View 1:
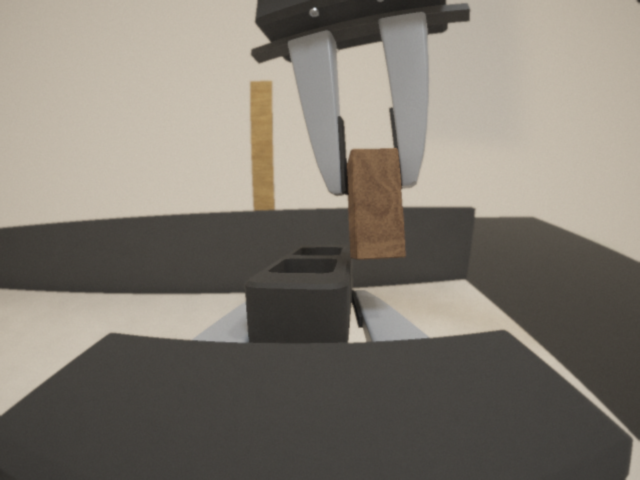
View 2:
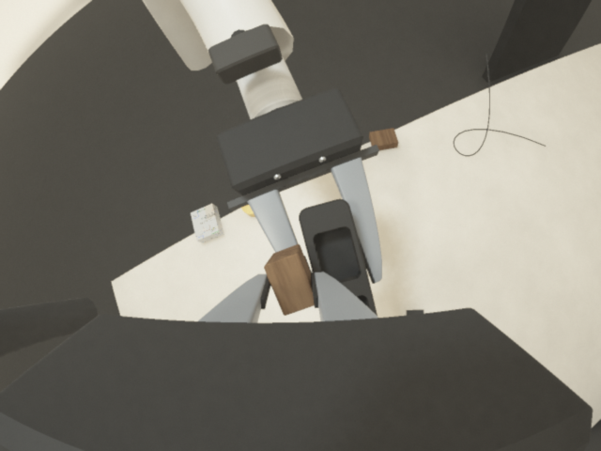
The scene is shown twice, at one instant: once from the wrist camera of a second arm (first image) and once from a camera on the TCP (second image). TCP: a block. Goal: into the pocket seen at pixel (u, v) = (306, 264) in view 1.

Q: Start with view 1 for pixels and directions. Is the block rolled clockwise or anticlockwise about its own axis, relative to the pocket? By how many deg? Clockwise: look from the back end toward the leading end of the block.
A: 6° anticlockwise

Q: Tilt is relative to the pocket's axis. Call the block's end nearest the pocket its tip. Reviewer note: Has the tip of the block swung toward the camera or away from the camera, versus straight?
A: The tip has swung 7° toward the camera.

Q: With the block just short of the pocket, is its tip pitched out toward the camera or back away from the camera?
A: Out toward the camera

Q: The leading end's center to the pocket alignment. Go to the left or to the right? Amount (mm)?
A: 29.0 mm left

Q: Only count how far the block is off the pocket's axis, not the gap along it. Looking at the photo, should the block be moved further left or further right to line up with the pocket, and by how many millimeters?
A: Further left, 29.0 mm

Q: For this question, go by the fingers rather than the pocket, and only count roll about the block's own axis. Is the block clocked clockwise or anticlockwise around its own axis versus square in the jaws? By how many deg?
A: 19° anticlockwise

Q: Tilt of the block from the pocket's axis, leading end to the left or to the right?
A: right
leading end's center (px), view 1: (375, 257)
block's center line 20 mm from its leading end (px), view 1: (373, 209)
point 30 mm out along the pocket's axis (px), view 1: (304, 192)
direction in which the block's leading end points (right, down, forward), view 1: [0.04, 1.00, -0.04]
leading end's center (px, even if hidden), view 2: (293, 269)
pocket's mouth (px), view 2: (337, 256)
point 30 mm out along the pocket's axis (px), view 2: (338, 258)
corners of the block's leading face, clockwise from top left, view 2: (273, 254), (299, 244), (314, 283), (288, 293)
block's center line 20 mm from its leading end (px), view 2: (292, 276)
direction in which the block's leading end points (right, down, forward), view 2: [0.02, -0.06, 1.00]
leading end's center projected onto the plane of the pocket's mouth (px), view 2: (294, 268)
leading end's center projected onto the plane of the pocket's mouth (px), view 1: (375, 264)
